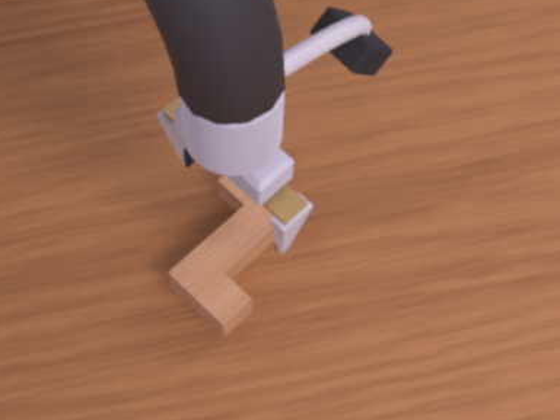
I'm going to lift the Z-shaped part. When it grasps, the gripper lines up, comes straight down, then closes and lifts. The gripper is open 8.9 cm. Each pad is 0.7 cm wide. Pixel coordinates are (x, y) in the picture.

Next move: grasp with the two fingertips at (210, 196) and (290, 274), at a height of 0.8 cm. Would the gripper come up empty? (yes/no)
no
